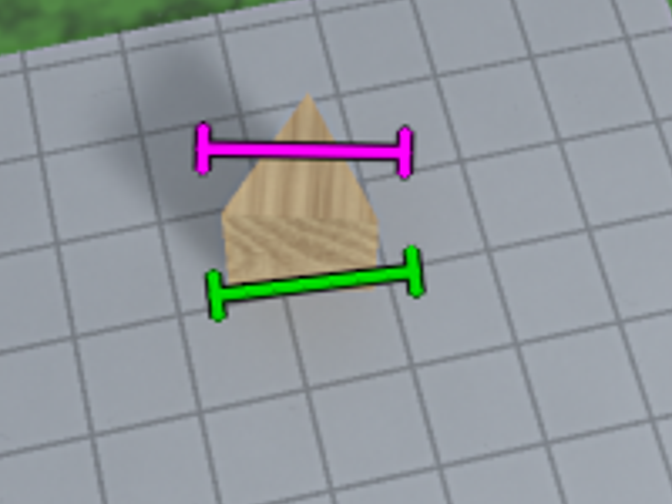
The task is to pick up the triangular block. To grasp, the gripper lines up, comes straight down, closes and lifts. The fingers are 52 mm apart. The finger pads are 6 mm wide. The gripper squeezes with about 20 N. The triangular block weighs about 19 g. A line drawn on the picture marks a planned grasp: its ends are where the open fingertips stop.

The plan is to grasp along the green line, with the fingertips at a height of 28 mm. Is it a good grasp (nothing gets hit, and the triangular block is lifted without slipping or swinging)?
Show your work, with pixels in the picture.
Open fingertips: (215, 295) and (413, 271)
Way in: clear.
Between the pads: nothing. They close 6 mm to the side of it.
Answer: No
